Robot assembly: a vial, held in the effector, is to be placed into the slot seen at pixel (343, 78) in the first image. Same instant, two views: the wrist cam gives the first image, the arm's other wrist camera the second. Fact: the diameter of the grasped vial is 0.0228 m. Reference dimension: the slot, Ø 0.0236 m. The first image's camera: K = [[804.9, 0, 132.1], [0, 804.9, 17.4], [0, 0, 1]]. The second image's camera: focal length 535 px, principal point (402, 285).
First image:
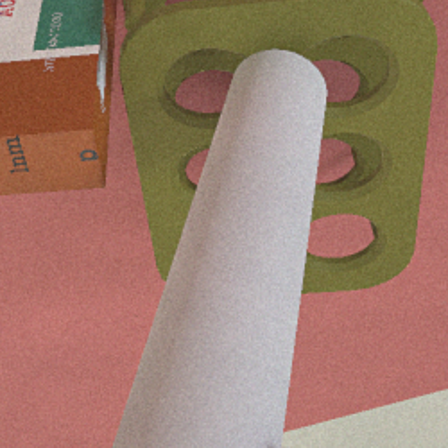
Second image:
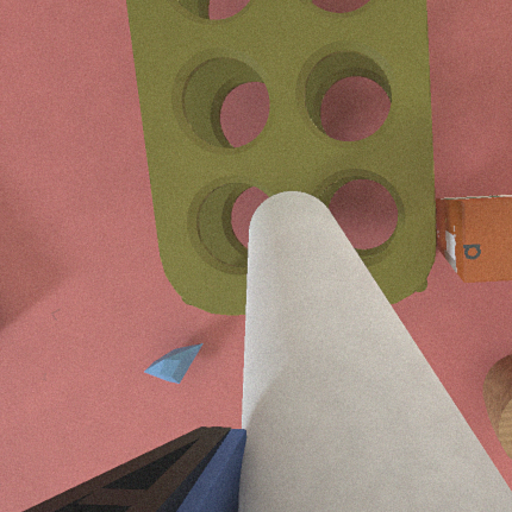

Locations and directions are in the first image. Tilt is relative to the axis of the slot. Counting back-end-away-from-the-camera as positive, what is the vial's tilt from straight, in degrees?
-13 degrees
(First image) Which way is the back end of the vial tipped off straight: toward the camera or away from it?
The back end is tipped toward the camera.
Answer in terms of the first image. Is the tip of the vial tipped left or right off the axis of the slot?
Right
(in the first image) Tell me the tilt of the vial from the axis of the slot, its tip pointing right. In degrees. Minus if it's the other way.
11
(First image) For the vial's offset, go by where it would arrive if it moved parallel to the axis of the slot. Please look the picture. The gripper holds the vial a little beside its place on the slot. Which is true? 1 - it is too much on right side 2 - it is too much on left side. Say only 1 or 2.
2
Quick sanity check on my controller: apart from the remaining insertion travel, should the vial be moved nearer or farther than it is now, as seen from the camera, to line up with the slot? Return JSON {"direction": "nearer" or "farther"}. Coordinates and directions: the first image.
{"direction": "farther"}
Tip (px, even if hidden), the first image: (279, 88)
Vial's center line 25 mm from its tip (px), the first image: (265, 149)
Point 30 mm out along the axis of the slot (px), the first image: (368, 169)
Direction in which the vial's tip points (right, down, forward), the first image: [0.27, -0.45, 0.85]
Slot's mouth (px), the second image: (236, 225)
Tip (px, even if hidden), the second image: (293, 233)
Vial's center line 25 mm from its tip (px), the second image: (300, 259)
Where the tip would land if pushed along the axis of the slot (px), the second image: (296, 231)
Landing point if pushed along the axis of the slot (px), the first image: (276, 76)
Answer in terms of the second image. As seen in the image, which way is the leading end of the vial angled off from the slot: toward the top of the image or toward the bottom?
top
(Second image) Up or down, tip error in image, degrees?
Up 10°
